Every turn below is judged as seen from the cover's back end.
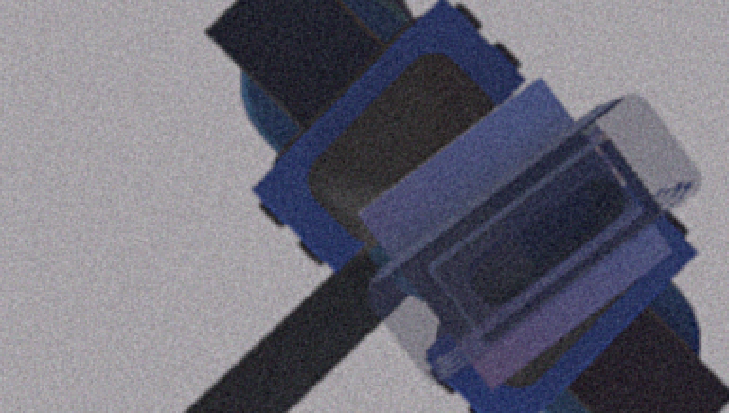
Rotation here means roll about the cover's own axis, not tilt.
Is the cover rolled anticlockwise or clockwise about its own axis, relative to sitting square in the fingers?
anticlockwise
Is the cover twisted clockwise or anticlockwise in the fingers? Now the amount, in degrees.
8 degrees anticlockwise
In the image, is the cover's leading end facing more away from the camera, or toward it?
toward
